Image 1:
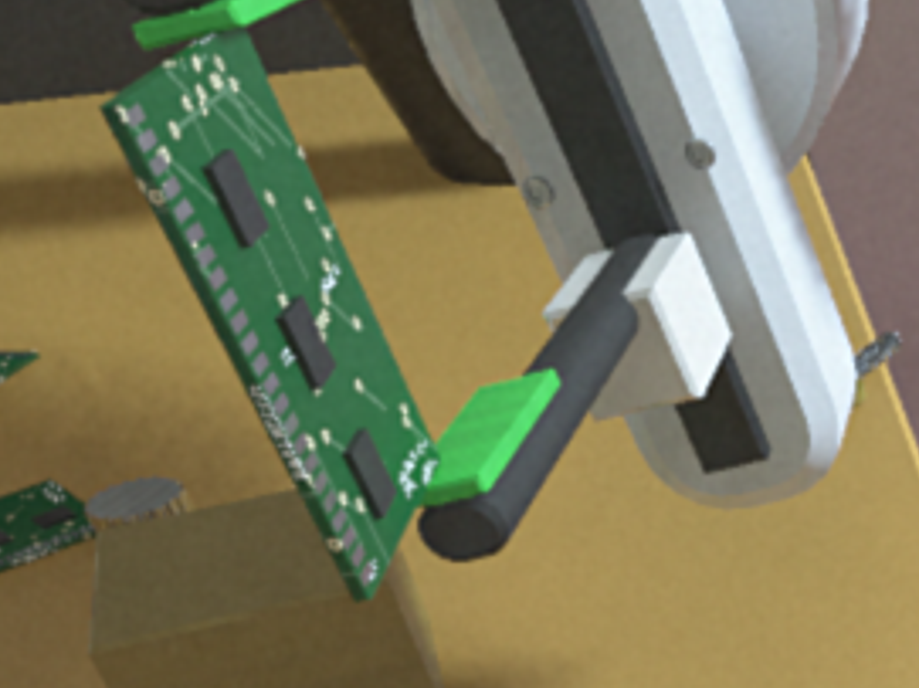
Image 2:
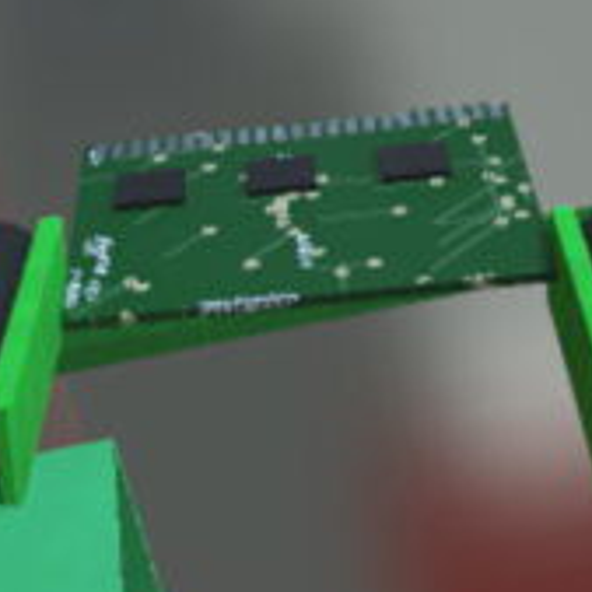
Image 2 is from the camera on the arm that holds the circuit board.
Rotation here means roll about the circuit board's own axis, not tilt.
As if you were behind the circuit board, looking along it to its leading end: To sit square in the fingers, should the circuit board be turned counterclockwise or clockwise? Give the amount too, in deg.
4.4° clockwise

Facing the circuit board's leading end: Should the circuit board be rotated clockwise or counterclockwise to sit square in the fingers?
counterclockwise

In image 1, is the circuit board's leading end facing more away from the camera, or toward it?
toward
